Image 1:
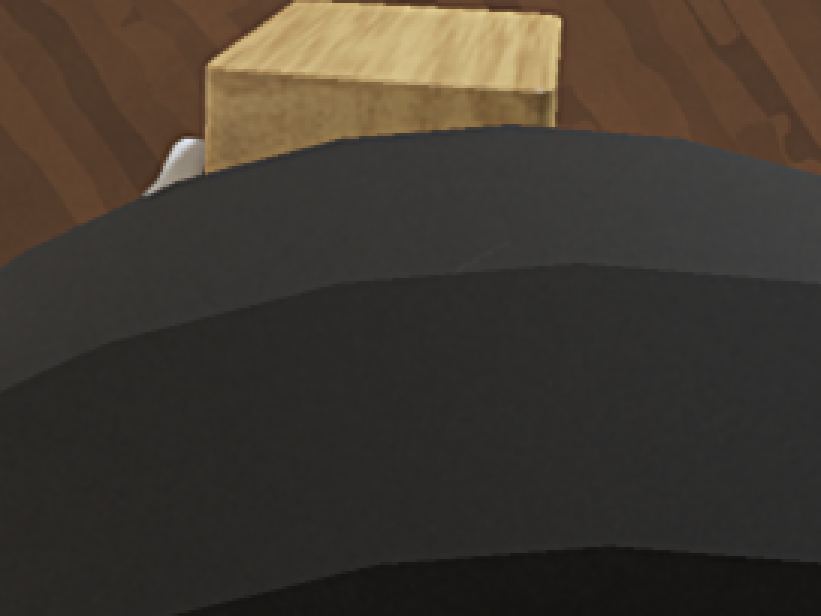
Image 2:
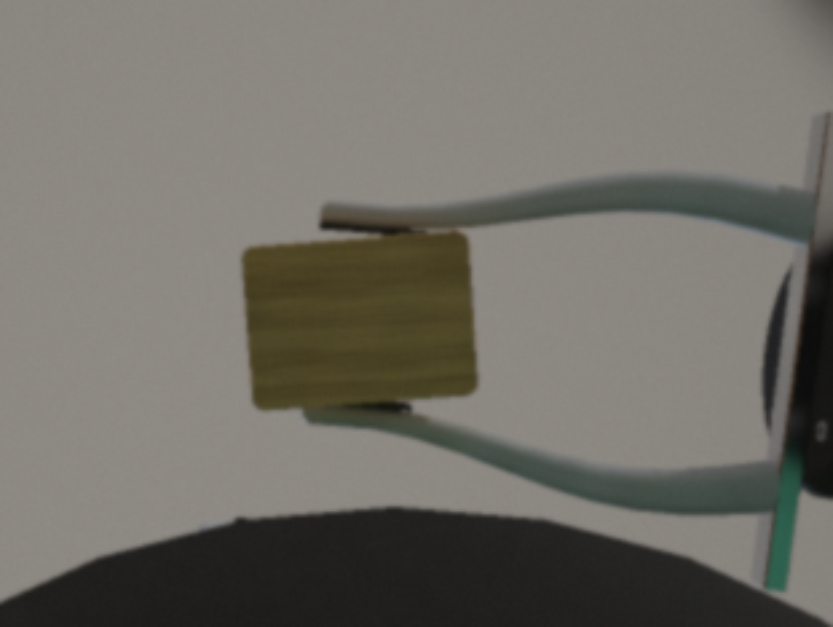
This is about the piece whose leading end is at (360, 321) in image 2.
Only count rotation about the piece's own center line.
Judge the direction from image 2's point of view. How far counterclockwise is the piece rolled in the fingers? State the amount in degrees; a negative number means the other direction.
9
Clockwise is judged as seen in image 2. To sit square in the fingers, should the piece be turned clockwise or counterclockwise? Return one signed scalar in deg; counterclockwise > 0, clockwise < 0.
-9
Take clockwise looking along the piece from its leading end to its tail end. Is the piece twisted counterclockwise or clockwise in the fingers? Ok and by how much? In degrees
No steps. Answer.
Counterclockwise, 9°
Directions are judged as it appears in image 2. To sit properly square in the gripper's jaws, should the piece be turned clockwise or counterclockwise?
Clockwise
